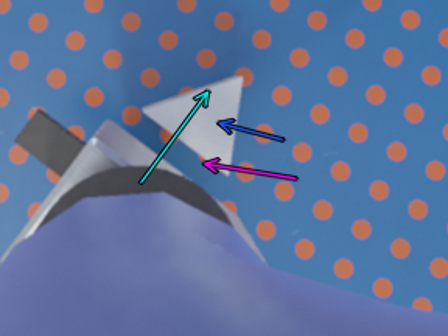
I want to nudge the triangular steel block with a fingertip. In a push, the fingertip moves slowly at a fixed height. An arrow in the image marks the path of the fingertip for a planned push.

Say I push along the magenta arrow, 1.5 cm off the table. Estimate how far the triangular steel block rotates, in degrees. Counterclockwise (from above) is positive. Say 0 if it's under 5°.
-34
